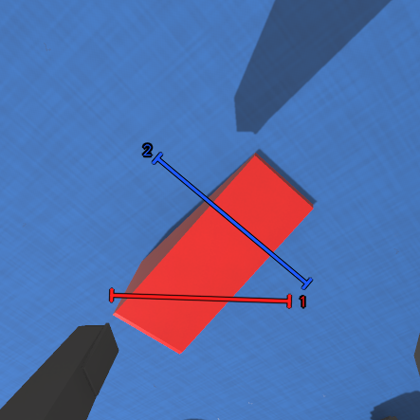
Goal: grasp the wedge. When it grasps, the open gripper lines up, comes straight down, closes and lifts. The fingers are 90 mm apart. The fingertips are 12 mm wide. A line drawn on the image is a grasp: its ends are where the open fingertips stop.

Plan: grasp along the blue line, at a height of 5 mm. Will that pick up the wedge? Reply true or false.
true
